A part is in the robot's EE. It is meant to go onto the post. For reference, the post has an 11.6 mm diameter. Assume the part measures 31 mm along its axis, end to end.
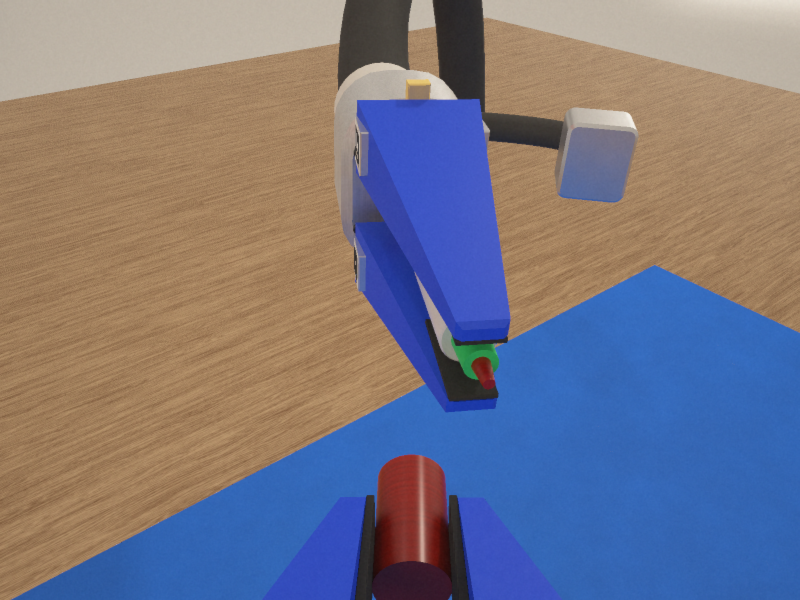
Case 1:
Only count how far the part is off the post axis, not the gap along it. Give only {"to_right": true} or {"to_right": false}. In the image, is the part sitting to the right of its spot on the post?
{"to_right": false}
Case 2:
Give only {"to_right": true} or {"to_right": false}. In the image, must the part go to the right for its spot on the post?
{"to_right": true}
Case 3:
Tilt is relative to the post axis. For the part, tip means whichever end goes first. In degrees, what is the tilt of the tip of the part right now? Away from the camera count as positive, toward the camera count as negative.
+5.7°
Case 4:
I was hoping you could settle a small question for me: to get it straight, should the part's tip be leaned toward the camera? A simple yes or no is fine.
Yes
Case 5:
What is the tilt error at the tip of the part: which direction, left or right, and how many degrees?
Right, 8.3°
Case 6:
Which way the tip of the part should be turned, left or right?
It should be turned to the left.
